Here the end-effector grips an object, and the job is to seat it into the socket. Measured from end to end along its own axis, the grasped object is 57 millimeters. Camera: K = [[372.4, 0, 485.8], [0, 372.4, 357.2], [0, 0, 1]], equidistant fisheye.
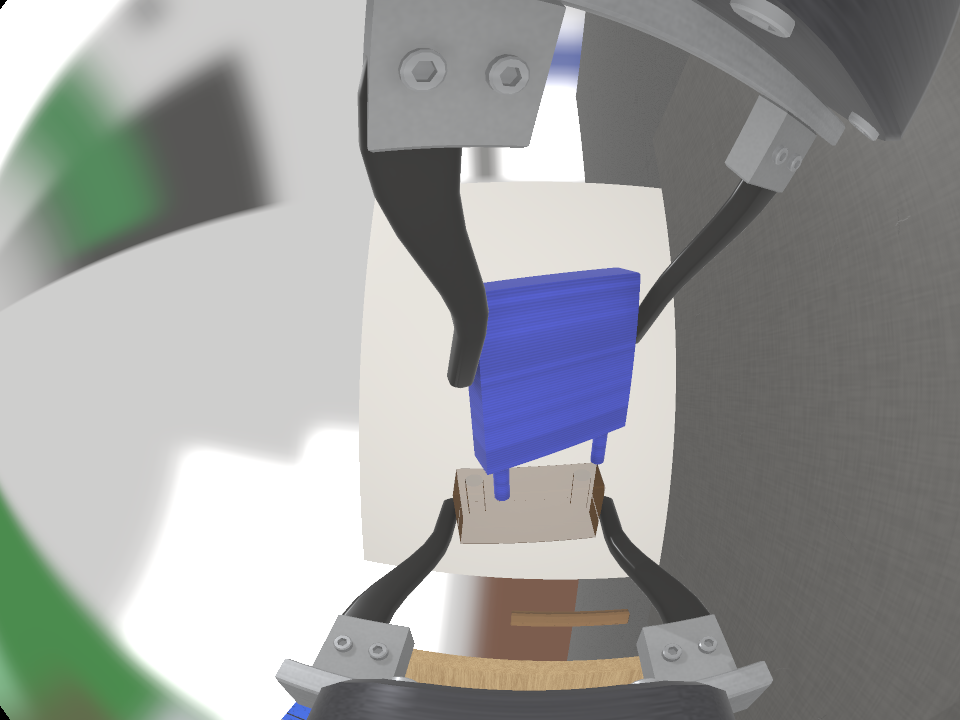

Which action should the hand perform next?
Turn the object 24 deg clockwise, as seen from its rear end. Move the object 7.0 mm left and 0.9 mm away from the camera. Then slide it straight in.
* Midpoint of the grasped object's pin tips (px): [552, 479]
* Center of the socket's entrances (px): [528, 478]
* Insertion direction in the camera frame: [0.06, 0.92, 0.40]
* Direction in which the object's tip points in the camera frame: [0.06, 0.92, 0.40]
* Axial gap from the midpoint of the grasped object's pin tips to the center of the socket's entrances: 0.8 mm
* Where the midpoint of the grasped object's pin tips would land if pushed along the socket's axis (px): [552, 481]
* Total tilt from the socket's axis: 0 deg
